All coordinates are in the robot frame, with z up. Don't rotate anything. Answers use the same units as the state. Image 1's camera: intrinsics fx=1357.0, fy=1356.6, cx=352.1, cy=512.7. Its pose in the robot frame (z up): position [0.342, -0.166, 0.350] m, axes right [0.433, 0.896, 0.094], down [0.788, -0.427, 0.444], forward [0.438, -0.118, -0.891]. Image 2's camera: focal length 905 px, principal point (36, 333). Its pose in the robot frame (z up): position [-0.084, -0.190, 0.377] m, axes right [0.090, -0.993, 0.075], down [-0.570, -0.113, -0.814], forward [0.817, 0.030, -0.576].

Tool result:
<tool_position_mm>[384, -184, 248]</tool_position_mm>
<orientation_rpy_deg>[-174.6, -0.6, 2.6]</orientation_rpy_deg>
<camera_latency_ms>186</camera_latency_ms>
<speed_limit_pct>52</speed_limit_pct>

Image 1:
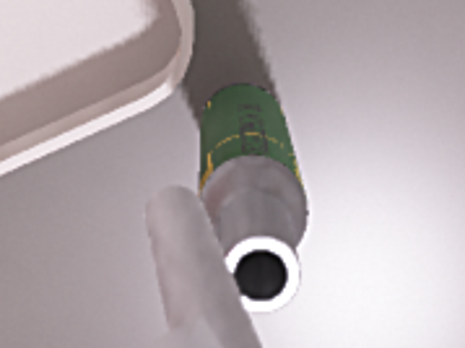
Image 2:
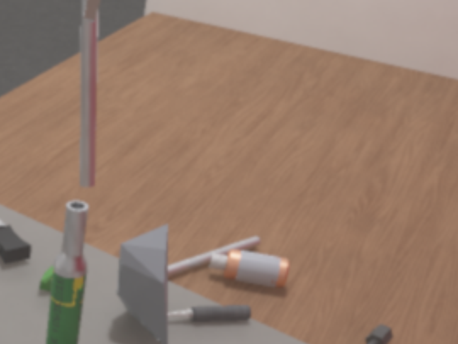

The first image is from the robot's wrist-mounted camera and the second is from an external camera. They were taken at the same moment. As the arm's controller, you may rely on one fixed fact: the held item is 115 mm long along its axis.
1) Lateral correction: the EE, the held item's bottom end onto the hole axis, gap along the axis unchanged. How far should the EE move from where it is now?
[20, 4, 0]
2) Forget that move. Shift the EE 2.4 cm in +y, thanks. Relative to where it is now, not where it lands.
[0, 24, 0]
